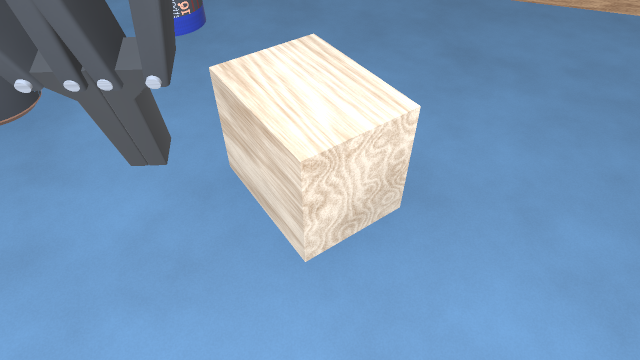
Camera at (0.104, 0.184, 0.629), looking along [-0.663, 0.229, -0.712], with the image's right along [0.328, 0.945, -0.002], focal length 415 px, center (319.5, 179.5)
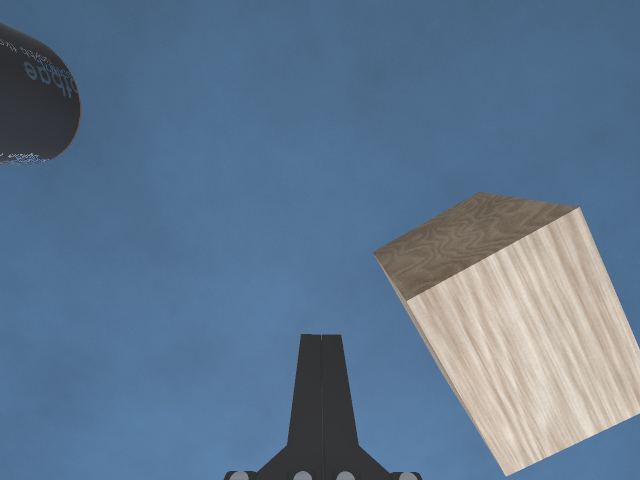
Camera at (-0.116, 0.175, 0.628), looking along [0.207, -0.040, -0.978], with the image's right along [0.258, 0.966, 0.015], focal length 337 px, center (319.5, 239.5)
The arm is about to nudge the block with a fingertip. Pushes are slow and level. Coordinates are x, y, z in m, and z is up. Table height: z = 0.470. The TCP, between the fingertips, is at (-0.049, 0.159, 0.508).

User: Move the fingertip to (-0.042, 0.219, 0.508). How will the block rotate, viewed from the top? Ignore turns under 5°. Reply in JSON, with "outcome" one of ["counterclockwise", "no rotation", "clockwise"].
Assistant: {"outcome": "no rotation"}

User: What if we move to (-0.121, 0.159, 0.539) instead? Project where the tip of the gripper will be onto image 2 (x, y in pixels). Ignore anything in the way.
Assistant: (250, 165)

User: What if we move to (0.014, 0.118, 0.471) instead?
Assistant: (275, 431)

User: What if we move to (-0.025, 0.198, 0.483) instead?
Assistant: (412, 343)

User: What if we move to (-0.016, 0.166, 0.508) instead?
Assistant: (356, 414)
